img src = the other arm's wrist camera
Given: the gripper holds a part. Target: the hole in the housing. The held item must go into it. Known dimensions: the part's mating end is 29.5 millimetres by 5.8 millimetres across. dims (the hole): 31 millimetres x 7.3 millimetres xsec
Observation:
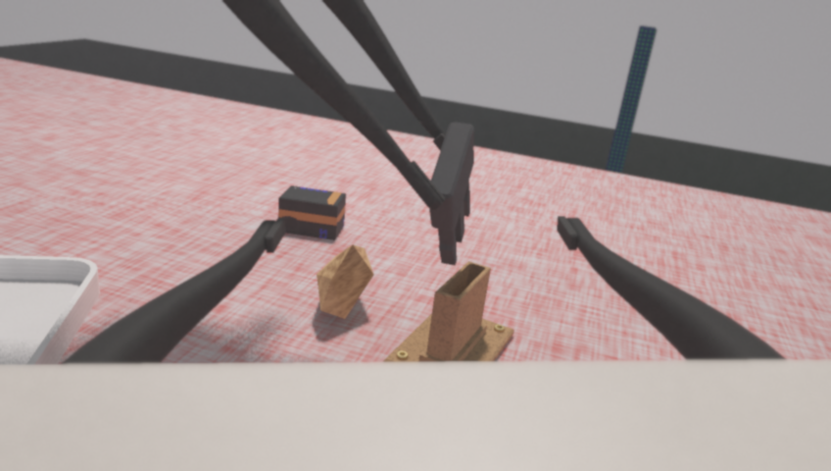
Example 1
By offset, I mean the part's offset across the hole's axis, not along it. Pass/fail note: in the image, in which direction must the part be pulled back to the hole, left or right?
Right
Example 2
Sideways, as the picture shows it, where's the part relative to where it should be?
Too far left
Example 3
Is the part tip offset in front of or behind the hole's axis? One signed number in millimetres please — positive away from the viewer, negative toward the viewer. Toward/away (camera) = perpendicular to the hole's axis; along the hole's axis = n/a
4.5
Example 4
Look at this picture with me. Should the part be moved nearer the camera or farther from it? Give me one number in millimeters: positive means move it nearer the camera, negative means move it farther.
+4.5 mm
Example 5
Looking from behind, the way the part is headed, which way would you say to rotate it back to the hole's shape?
Clockwise.
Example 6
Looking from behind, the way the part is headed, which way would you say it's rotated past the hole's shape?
Counterclockwise.
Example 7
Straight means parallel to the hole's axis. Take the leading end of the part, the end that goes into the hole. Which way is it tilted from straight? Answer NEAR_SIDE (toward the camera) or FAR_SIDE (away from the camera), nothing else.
FAR_SIDE
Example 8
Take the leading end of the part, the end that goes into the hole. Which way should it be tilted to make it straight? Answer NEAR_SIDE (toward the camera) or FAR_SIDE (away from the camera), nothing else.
NEAR_SIDE
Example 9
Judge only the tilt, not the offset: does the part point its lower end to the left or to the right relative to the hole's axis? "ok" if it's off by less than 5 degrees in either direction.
Right
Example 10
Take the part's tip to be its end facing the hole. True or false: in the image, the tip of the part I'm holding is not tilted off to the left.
True
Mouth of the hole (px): (464, 278)
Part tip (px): (456, 236)
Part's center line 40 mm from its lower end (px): (451, 170)
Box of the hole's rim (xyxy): [439, 262, 486, 296]
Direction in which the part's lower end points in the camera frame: [0.09, 0.57, 0.82]
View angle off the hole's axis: 64 degrees
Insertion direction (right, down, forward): [-0.11, 0.91, 0.39]
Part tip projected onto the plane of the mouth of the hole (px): (451, 271)
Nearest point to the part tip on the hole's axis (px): (469, 243)
